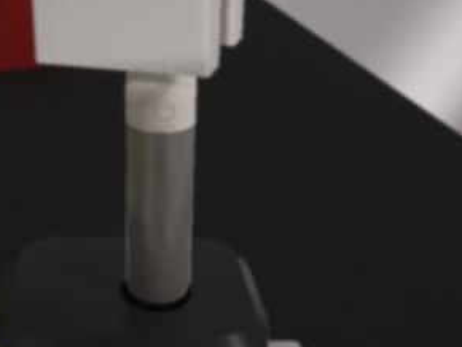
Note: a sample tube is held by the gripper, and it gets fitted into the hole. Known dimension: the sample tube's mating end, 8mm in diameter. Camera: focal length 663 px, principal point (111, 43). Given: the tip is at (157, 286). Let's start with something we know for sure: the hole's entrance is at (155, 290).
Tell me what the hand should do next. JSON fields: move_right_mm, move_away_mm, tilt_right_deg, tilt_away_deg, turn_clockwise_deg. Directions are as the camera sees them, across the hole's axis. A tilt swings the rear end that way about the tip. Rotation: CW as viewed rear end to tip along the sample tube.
{"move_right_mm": -0.3, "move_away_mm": 0.1, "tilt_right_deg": 0, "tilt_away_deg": 0, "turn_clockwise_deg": 0}
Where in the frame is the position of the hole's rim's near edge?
(155, 312)
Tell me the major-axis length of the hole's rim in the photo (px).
72
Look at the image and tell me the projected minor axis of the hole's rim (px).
41
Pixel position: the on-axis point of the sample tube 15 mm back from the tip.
(159, 174)
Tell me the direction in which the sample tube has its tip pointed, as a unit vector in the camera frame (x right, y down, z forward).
[0.00, 0.98, 0.21]
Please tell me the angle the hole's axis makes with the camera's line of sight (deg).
58
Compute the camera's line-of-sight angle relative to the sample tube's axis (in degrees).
58
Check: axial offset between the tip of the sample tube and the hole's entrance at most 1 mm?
yes
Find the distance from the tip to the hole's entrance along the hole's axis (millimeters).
1
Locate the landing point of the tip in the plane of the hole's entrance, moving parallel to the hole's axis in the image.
(157, 290)
